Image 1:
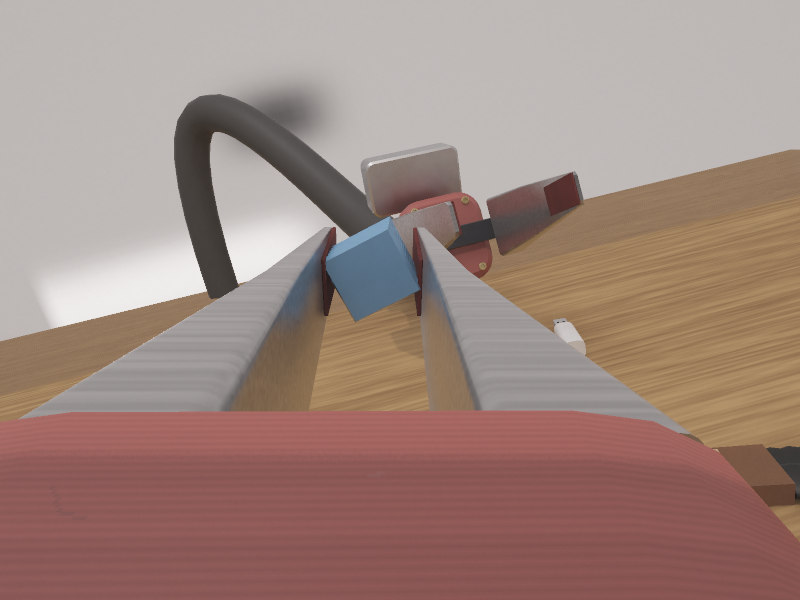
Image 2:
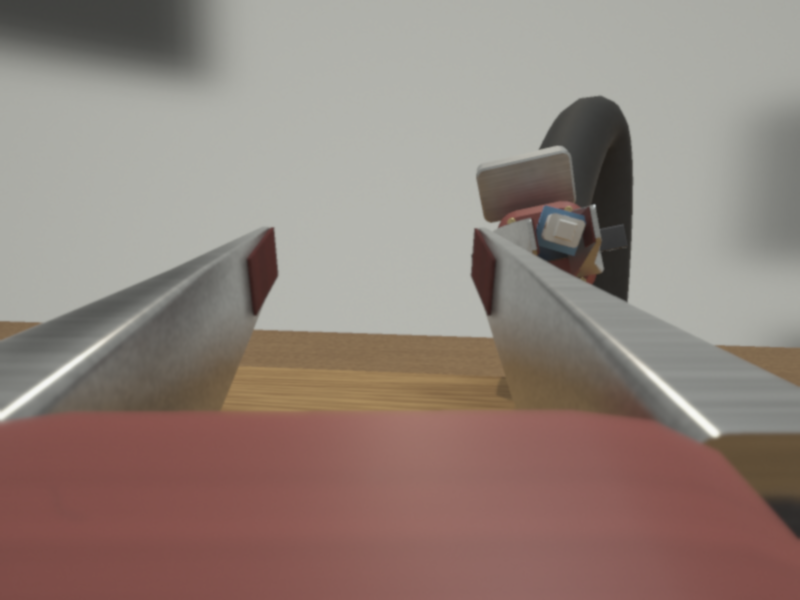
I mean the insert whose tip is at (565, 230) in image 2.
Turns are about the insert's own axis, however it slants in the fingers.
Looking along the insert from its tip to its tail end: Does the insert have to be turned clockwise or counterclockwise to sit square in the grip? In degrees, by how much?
28° counterclockwise
